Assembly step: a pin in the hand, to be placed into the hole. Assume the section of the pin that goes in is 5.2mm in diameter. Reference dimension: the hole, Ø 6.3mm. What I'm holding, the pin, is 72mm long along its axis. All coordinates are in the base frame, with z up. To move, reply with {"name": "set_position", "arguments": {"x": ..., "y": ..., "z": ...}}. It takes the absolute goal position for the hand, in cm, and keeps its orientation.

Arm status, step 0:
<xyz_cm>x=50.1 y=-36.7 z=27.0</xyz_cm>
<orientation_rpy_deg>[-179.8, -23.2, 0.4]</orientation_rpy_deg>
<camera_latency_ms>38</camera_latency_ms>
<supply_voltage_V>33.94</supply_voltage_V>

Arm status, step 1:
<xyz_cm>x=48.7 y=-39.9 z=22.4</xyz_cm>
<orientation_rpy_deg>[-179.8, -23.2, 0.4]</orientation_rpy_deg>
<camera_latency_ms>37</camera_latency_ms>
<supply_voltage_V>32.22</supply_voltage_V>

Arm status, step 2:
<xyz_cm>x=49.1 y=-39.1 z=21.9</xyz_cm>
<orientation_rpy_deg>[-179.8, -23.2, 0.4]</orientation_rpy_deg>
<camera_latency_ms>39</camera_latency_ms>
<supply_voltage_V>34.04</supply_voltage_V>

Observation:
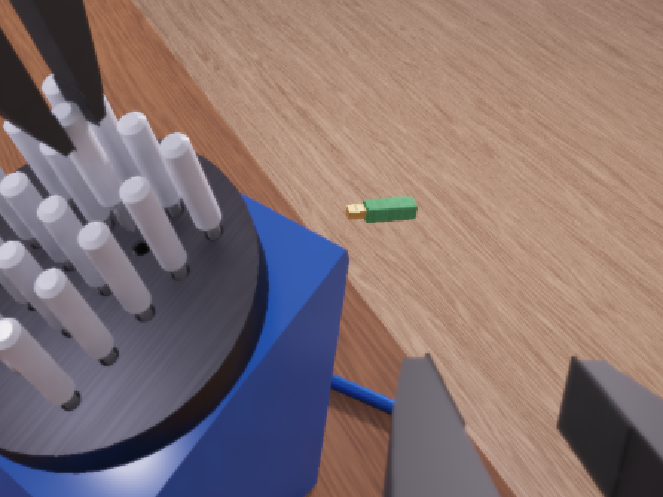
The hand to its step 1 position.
{"name": "set_position", "arguments": {"x": 48.7, "y": -39.9, "z": 22.4}}
